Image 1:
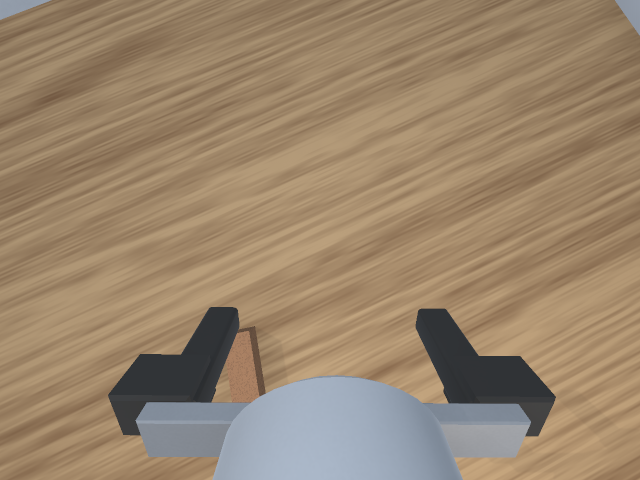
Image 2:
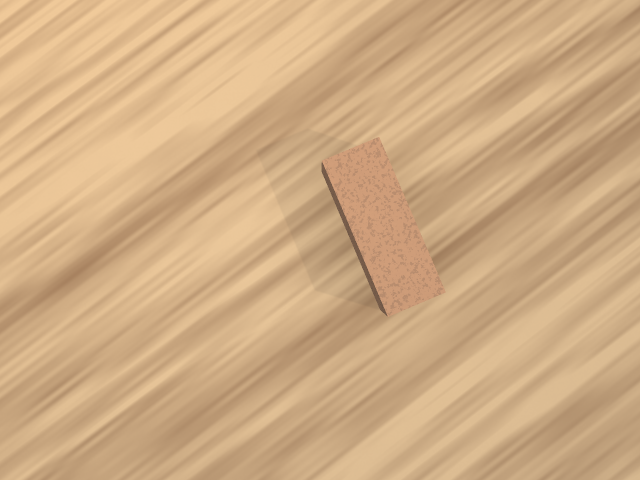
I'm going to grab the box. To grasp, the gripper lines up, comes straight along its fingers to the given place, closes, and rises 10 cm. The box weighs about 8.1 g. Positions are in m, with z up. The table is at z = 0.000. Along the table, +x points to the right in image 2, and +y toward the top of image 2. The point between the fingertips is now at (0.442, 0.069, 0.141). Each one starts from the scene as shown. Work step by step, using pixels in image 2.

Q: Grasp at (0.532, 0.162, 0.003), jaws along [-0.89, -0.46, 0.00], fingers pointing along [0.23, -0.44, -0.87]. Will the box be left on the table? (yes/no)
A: Open fingertips: (377, 225) and (546, 138)
Their height above the table: 0.003 m
Way in: a finger hits the box at (360, 187).
Answer: yes

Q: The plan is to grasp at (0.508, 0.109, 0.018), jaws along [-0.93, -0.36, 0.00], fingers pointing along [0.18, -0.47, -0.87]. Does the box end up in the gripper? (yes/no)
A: Open fingertips: (314, 353) and (508, 277)
Their height above the table: 0.018 m
Way in: clear.
The fingers overlap it by 0.009 m from their tips.
Width at the pads: 0.022 m
Once gripped, the pads press on it head-on.
Weight: about 8.1 g
Center of mass: (379, 228)
The pads can hold that.
Answer: yes
